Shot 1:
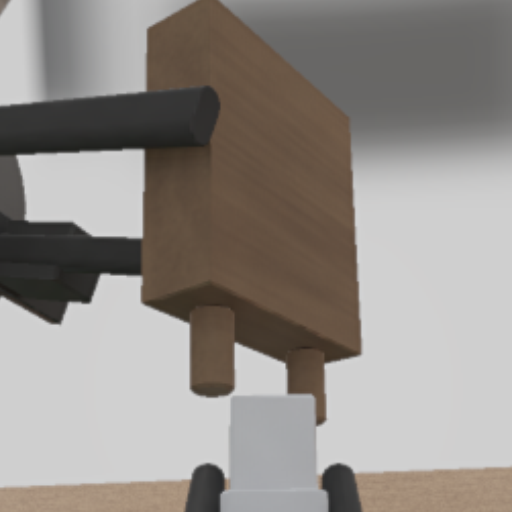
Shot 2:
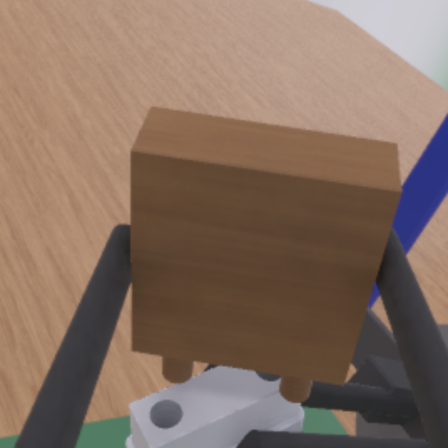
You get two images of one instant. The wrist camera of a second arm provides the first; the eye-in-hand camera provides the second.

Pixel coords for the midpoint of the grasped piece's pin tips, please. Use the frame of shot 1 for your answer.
[263, 409]

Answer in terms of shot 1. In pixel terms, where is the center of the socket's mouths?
[270, 429]

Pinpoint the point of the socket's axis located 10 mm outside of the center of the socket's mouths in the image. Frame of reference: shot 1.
[270, 378]

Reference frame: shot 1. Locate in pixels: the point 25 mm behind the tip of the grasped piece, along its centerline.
[260, 280]

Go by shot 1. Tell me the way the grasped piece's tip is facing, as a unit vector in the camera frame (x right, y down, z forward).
[0.02, 0.96, -0.28]

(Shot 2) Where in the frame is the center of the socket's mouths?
[219, 390]

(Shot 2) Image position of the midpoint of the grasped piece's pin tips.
[235, 381]

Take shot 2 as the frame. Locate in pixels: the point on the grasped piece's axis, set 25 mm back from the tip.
[245, 312]

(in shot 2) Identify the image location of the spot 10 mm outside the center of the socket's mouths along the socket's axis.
[221, 364]

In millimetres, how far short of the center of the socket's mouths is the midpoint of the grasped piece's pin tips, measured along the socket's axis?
2.9 mm

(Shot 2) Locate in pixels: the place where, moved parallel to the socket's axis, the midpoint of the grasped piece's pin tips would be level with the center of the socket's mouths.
[235, 389]

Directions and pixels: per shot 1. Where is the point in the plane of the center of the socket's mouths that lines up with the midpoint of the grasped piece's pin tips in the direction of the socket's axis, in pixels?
[263, 424]

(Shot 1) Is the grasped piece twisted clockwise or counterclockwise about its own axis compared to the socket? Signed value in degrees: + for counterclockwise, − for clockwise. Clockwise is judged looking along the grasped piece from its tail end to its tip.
-37

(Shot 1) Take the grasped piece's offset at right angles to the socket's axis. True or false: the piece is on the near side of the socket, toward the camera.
True

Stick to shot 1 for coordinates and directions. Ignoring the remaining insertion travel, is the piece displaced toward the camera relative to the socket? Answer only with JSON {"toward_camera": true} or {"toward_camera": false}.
{"toward_camera": true}

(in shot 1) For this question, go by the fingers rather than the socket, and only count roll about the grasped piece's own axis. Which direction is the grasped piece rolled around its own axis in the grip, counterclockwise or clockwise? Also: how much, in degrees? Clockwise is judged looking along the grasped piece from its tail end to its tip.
6° clockwise

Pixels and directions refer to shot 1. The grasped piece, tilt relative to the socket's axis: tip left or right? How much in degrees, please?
1° right

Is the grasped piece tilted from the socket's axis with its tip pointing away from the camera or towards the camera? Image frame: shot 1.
away

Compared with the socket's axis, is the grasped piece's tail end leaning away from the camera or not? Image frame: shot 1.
no

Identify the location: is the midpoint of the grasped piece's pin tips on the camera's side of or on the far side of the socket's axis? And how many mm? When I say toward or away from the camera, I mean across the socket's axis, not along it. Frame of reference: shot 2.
0.7 mm to the far side

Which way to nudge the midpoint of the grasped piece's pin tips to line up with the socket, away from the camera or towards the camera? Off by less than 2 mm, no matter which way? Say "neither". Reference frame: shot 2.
neither
